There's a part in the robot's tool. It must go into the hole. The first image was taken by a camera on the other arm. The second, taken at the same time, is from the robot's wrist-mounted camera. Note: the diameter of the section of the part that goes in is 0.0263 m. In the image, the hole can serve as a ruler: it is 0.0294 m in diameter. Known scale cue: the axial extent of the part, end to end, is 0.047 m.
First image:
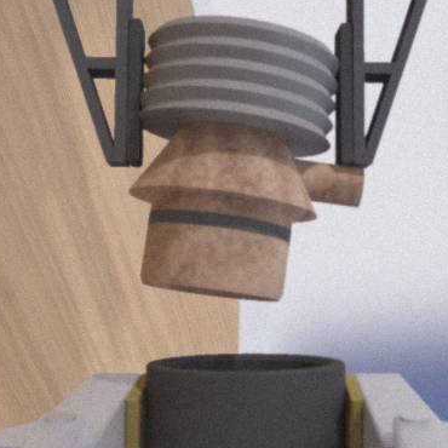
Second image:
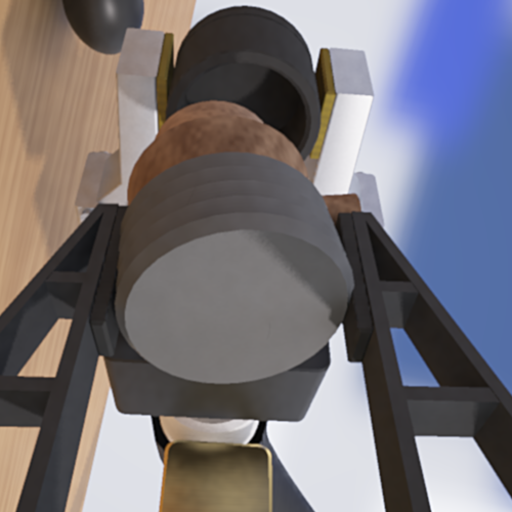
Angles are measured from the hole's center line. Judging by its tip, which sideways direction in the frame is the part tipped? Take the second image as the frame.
Left
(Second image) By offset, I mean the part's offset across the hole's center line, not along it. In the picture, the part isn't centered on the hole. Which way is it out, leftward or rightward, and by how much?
Leftward, 6.4 mm
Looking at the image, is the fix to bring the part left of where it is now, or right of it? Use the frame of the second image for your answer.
The fix is to bring it right.
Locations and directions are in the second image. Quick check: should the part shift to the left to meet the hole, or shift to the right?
It should shift to the right.
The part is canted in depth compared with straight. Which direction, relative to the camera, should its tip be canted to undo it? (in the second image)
Toward the camera
